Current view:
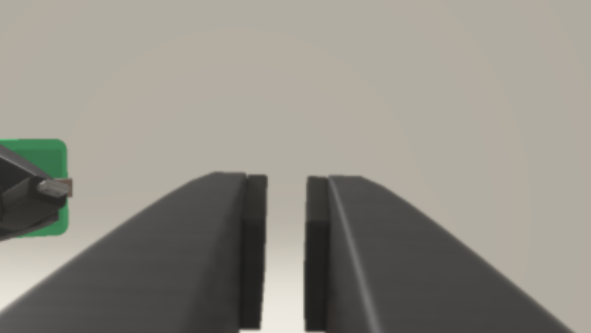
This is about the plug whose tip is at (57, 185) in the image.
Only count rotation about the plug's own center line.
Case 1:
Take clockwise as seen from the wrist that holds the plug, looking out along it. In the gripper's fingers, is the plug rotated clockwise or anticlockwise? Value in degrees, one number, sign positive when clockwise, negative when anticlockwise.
-17.4
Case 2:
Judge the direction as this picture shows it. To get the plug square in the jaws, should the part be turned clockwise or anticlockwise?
Anticlockwise
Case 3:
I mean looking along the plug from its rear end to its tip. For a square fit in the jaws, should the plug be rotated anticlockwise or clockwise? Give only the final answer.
Clockwise
